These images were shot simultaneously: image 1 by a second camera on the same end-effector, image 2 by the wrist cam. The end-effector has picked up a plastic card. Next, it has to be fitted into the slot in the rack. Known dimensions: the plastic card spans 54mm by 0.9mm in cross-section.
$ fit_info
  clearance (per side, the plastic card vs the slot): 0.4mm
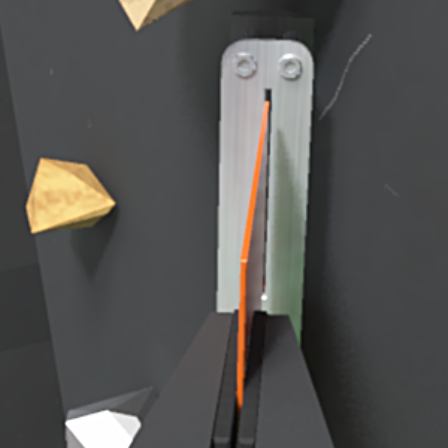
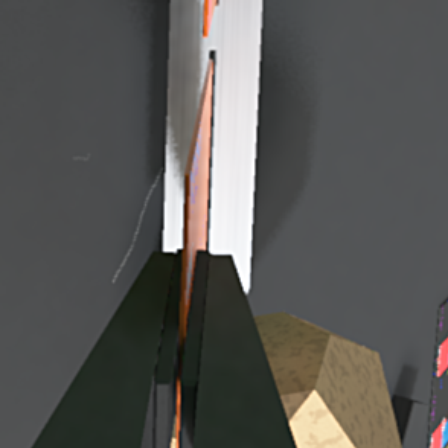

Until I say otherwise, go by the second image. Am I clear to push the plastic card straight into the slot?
Yes. It's lined up and straight, so push it straight in.
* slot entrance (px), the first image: [265, 197]
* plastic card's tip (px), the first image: [263, 211]
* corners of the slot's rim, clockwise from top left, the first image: [265, 92], [272, 92], [265, 294], [258, 294]
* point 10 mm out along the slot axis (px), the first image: [263, 212]
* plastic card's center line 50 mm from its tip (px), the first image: [252, 312]
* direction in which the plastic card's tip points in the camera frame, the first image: [0.00, -0.29, 0.96]
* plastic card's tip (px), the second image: [206, 172]
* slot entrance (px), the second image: [208, 159]
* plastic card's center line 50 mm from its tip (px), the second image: [195, 257]
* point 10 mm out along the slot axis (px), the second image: [206, 172]
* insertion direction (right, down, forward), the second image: [0.00, -0.19, 0.98]
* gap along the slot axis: 1.00 cm
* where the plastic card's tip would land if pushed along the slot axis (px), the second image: [208, 159]
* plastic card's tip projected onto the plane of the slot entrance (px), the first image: [265, 197]
